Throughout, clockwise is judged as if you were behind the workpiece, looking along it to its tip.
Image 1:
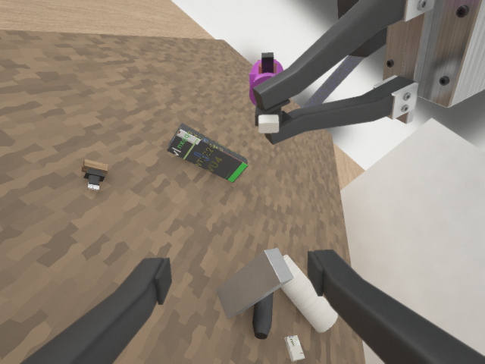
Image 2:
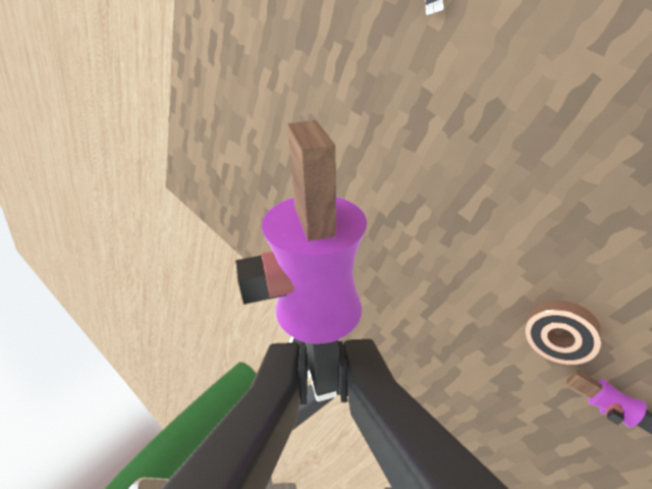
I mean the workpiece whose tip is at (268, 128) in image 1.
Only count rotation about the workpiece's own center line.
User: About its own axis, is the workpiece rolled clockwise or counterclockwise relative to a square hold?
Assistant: counterclockwise
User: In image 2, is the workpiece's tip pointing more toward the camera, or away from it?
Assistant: away
